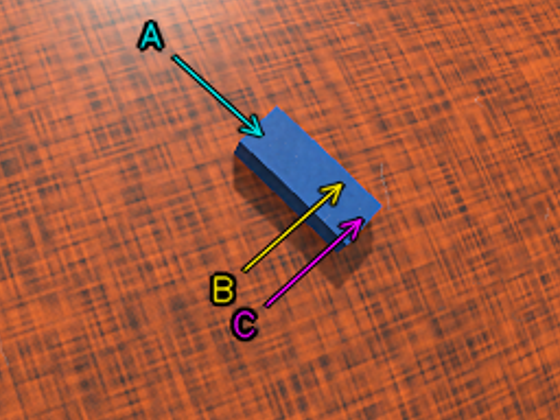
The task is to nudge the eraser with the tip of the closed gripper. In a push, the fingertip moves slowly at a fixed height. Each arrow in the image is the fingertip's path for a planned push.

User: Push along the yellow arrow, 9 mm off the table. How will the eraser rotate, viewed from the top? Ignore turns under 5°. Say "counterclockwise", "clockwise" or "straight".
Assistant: counterclockwise
